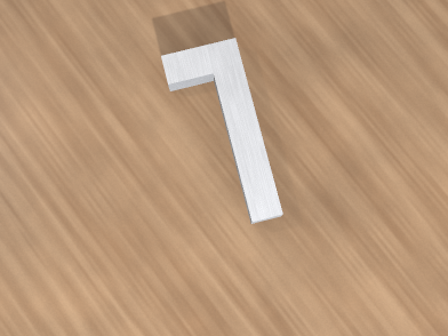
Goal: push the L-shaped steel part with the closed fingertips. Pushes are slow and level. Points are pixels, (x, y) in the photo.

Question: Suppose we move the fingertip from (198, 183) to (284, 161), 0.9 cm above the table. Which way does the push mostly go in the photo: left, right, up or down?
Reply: right

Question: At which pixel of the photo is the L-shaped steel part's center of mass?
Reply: (231, 117)

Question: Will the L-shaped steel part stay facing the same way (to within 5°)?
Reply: No
